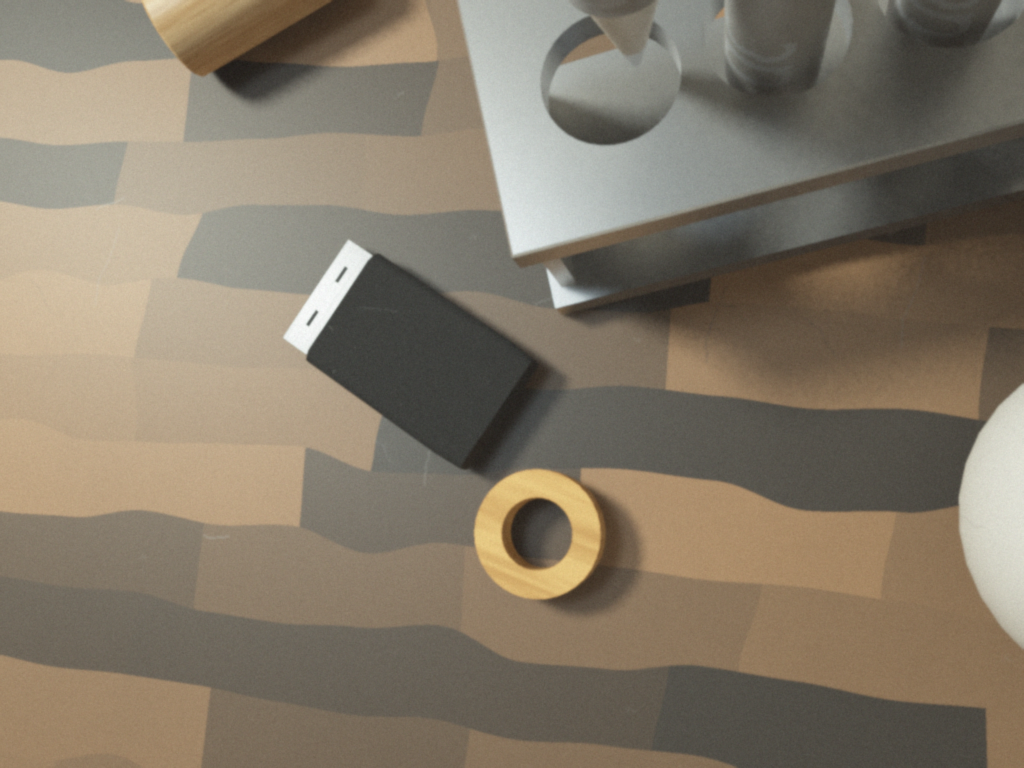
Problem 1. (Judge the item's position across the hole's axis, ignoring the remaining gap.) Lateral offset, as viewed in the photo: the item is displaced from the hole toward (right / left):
Right
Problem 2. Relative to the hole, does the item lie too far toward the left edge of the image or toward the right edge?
It lies too far toward the right edge.
